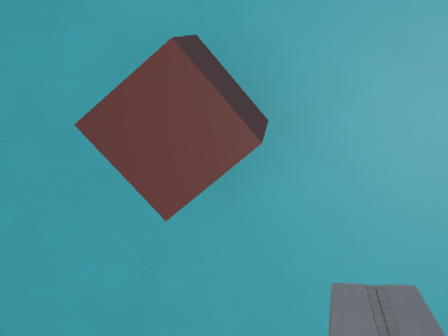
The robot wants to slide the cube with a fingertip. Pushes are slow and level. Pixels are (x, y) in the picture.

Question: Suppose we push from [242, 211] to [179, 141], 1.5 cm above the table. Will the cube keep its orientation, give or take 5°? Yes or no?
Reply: No
